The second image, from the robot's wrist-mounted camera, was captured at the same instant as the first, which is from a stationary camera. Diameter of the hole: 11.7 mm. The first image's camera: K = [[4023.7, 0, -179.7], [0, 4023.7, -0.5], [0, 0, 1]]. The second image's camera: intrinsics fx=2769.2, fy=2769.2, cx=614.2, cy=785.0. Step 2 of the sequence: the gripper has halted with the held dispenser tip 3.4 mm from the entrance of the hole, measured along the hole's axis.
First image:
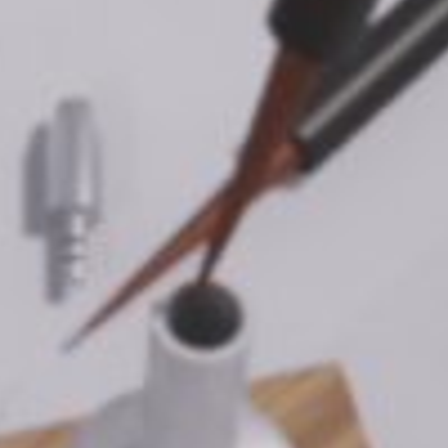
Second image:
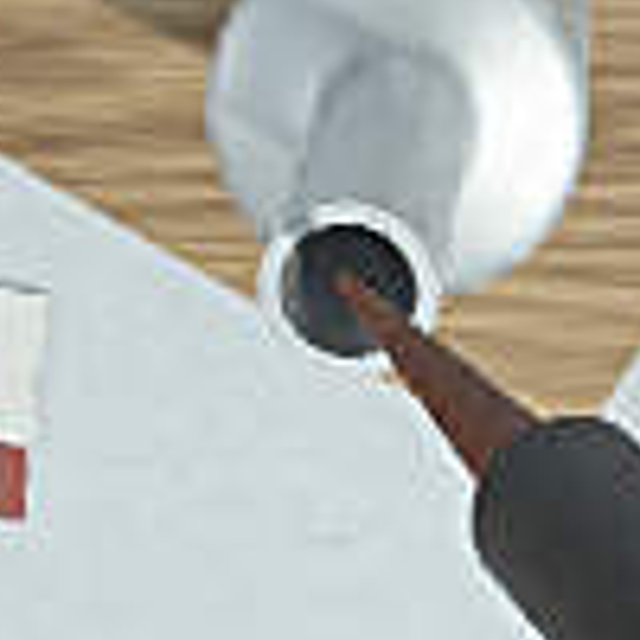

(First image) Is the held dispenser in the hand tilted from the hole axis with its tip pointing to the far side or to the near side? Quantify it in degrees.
Near side, 17°
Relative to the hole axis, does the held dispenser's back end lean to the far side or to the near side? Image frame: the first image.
Far side
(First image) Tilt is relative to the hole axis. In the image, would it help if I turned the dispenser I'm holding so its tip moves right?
Yes
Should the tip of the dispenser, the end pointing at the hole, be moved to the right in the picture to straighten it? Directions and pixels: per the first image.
Yes
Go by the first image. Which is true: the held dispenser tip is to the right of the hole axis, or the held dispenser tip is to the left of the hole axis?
Left
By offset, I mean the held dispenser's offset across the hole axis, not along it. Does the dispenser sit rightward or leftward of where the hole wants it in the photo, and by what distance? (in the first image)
Leftward, 1.6 mm
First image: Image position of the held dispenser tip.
[195, 295]
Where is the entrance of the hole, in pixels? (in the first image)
[203, 315]
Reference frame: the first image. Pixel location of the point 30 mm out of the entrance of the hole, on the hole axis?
[216, 211]
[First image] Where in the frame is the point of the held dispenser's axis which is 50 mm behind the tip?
[304, 47]
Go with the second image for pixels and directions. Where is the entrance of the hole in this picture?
[348, 291]
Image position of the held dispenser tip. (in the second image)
[344, 280]
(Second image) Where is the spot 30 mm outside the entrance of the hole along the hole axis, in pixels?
[313, 414]
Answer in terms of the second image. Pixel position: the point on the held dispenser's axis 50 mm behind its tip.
[548, 493]
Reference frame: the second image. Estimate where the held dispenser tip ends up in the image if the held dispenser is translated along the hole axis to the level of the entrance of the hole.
[348, 268]
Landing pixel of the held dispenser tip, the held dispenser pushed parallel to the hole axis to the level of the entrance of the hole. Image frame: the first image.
[193, 306]
